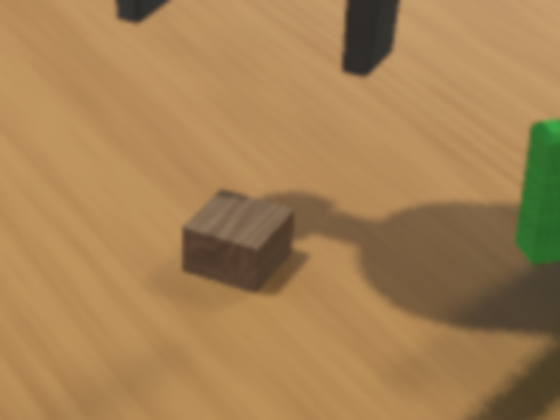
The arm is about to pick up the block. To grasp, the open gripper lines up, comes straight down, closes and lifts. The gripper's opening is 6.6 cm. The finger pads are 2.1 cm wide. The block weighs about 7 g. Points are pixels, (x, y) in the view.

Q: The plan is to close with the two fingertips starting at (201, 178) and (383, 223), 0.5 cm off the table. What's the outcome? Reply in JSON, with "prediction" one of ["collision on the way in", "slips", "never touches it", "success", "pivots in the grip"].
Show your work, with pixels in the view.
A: Way in: clear.
Between the pads: nothing. They close 0.9 cm to the side of it.
Answer: {"prediction": "never touches it"}
